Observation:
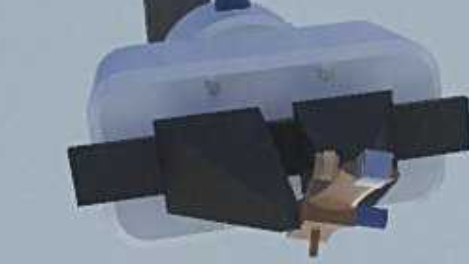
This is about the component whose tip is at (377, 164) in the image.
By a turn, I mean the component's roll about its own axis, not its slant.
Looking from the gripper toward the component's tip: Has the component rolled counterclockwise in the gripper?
yes
